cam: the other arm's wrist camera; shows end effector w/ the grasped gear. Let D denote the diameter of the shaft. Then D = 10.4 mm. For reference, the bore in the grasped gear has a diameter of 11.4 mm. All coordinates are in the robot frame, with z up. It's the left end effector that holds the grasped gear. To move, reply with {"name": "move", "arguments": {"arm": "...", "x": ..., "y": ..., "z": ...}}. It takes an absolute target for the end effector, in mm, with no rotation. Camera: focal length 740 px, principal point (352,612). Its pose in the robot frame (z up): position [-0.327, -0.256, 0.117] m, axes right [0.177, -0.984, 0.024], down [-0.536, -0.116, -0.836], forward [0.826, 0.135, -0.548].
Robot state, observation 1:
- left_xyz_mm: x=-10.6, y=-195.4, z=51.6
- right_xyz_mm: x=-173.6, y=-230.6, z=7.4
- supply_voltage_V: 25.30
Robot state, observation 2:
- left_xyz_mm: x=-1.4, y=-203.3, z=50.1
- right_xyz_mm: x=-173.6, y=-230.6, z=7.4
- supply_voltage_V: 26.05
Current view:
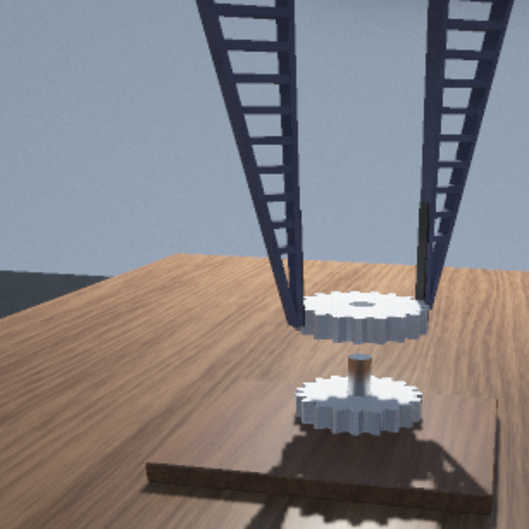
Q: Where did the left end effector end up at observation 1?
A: x=-10.6, y=-195.4, z=51.6
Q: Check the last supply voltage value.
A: 26.05 V
